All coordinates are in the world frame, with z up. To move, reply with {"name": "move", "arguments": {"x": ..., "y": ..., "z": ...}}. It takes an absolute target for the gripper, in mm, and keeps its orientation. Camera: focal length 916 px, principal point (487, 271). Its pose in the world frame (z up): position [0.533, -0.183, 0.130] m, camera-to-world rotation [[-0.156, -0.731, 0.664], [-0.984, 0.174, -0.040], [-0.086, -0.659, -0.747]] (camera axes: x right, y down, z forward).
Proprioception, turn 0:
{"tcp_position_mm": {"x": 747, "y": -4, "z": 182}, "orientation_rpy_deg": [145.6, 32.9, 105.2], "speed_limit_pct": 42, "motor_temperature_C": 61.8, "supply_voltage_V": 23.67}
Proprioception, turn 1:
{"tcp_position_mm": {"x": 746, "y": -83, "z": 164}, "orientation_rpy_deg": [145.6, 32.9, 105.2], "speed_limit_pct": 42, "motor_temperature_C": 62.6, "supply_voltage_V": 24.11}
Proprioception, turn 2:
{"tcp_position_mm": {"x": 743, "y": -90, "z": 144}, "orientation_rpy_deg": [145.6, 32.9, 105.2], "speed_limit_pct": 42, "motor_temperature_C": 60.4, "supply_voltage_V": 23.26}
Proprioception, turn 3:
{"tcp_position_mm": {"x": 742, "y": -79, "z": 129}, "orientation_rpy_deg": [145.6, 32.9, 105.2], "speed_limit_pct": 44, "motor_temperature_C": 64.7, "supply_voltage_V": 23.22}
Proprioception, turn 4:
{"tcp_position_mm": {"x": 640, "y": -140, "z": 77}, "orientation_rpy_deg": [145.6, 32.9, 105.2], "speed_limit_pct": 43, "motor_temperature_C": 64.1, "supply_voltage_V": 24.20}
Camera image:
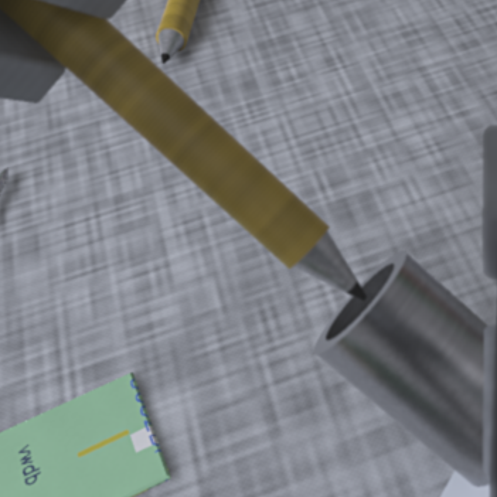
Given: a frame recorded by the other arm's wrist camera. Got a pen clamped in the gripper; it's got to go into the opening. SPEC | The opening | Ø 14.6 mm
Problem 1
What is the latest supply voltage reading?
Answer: 24.20 V

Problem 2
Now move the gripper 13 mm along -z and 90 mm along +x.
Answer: {"name": "move", "arguments": {"x": 730, "y": -140, "z": 64}}

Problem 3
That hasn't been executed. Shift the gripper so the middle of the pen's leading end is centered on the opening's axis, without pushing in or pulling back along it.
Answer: {"name": "move", "arguments": {"x": 651, "y": -136, "z": 67}}
